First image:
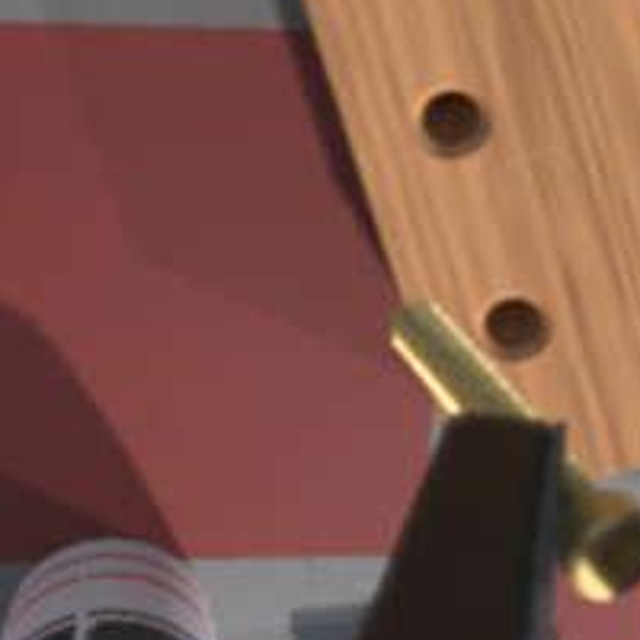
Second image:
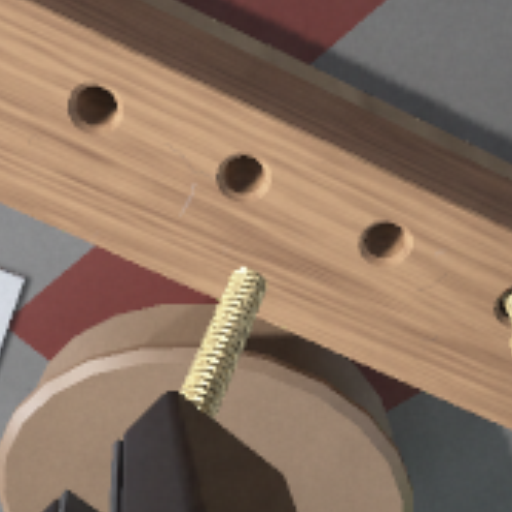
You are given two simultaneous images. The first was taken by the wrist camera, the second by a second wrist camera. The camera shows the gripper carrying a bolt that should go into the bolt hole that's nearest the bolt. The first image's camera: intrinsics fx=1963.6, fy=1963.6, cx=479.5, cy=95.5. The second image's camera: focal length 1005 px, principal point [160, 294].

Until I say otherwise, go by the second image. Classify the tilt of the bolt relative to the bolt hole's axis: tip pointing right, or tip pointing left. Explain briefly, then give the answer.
Tip at [250, 280]
10 mm back along its center line: [219, 353]
If it were straight, that would be at [248, 334]
The difference has a component of 28.3 px left
At about 10.59 px/mm, that's 28.3 / 10.59 = 2.7 mm
Its tail end leans asin(2.7 / 10) = 16° that way, so its tip points right
=> Right

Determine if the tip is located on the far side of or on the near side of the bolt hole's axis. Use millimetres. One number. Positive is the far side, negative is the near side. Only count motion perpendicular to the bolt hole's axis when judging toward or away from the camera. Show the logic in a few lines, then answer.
The second image: tip at [250, 280], bolt hole at [243, 177]
The first image: tip at [413, 321], bolt hole at [451, 122]
Let g be the gap along the axis, d the offset away from the second image's camera, and s the offset to the right in the second image
s ≈ 1.2 mm
In the second image it looks 10.3 mm out along the axis: 0.42 g + 0.91 d - 0.01 s = 10.3
In the first image it looks 14.2 mm out along the axis: 0.39 g - 0.54 d - 0.74 s = 14.2
Solving: g = 33.2 mm, d = -4.0 mm
=> -4.0

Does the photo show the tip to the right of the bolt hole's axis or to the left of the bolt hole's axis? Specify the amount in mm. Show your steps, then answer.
Tip at [250, 280], bolt hole at [243, 177]
Gap along the axis ≈ 33.2 mm
Pushed straight in, it lands at [254, 150]
Its miss has a component of 9.3 px right
Scale that way ≈ 7.65 px/mm
Offset = 9.3 / 7.65 = 1.2 mm
=> 1.2 mm right

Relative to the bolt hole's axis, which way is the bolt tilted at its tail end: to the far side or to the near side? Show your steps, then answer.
Tip at [250, 280]
10 mm back along its center line: [219, 353]
If it were straight, that would be at [248, 334]
The difference has a component of 24.9 px to the far side
At about 8.82 px/mm, that's 24.9 / 8.82 = 2.8 mm
Its tail end leans asin(2.8 / 10) = 16° that way, so its tip points to the near side
=> Far side
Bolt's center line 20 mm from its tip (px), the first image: [538, 465]
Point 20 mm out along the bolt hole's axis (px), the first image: [458, 222]
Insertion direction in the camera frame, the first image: [-0.04, -0.38, 0.92]
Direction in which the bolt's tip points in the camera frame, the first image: [-0.43, -0.37, 0.83]
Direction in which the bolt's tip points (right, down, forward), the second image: [0.35, -0.71, 0.62]
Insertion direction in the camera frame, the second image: [0.09, -0.52, 0.85]
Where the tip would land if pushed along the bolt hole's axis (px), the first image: [409, 138]

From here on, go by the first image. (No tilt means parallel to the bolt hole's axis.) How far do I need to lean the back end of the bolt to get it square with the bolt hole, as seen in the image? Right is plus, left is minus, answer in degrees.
-23°

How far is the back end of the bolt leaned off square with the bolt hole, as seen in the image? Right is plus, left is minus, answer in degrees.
23°
